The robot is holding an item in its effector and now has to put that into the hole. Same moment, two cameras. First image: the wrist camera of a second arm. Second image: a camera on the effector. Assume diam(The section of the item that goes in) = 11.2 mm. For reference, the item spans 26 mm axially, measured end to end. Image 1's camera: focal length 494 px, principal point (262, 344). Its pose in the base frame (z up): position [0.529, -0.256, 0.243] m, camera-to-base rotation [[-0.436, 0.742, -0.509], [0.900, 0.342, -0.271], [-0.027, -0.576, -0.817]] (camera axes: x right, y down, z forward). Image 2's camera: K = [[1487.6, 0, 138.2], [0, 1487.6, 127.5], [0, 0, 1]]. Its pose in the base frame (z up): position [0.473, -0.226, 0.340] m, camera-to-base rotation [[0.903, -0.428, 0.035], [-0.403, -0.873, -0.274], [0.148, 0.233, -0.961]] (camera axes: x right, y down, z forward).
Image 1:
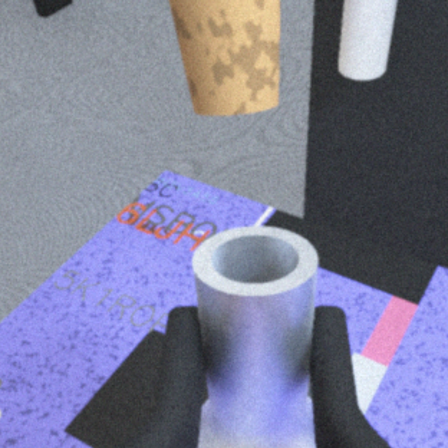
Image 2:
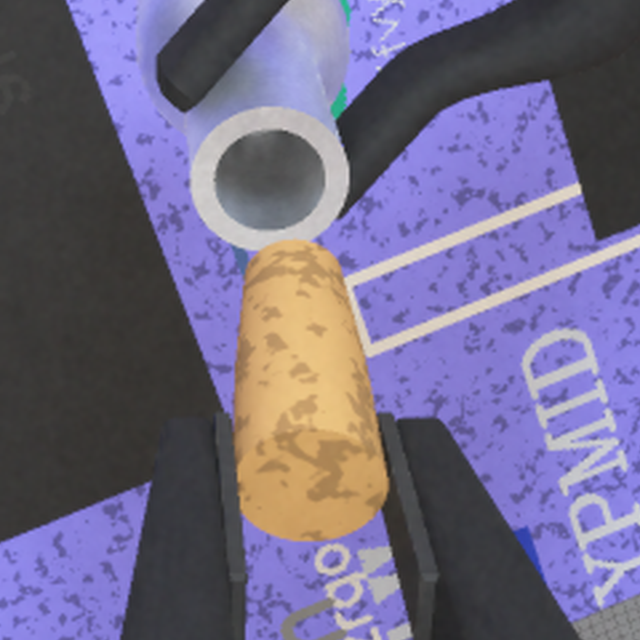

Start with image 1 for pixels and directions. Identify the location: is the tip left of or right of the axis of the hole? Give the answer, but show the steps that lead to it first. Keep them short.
Tip at (236, 107), hole at (255, 257)
Gap along the axis ≈ 18.3 mm
Pushed straight in, it lands at (242, 254)
Its miss has a component of 12.4 px left
Scale that way ≈ 7.65 px/mm
Offset = 12.4 / 7.65 = 1.6 mm
So: left
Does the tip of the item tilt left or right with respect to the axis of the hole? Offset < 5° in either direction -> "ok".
ok
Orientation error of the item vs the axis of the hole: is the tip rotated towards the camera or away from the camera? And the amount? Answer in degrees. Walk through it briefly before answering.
If it were straight, the item would be seen about 73° from end-on
It's seen about 82° from end-on
Its rear end leans 82 - 73 = 9° away from the camera, so its tip points towards the camera
So: 9° towards
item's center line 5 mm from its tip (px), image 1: (230, 52)
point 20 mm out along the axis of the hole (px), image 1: (251, 91)
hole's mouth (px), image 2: (269, 180)
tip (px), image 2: (293, 279)
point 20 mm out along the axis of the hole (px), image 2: (287, 271)
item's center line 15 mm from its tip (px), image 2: (302, 388)
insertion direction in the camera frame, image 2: [0.00, -0.38, 0.93]
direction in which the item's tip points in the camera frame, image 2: [0.04, -0.52, 0.85]
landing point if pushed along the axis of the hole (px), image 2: (276, 195)
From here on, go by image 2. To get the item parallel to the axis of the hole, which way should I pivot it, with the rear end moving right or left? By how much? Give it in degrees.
4° right
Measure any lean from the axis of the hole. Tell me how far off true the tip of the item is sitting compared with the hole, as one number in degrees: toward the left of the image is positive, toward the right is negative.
-4°
